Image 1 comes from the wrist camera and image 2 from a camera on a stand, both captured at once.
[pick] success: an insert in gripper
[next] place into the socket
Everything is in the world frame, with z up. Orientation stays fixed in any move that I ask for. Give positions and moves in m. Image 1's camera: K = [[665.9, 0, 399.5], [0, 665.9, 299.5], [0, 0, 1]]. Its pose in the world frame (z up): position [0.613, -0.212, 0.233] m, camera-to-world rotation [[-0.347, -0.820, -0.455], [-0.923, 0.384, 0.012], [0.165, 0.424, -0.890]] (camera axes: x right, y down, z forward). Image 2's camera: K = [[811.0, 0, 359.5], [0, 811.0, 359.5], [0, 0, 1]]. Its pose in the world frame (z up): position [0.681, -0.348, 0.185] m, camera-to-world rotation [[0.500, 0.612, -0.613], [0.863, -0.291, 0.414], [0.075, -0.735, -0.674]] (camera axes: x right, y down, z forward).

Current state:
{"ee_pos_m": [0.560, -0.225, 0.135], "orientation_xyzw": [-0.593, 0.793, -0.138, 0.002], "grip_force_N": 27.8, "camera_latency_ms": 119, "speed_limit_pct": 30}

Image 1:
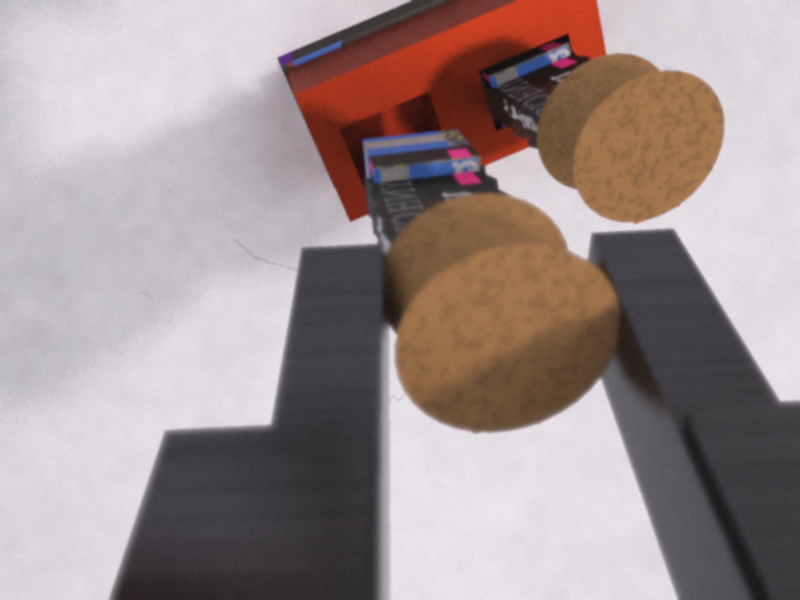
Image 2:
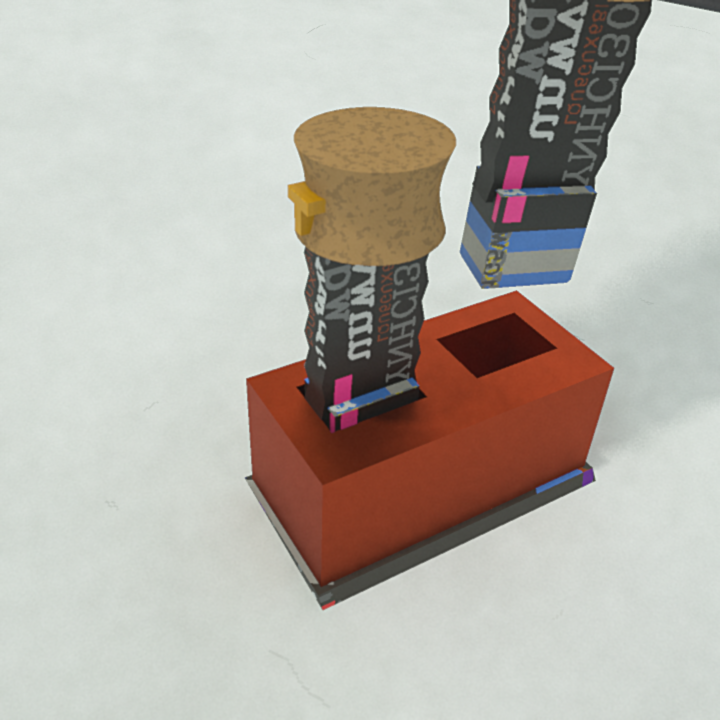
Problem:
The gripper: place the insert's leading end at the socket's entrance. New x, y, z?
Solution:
[0.561, -0.225, 0.111]
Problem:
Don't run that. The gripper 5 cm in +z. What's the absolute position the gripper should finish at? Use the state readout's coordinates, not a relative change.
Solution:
[0.560, -0.225, 0.185]
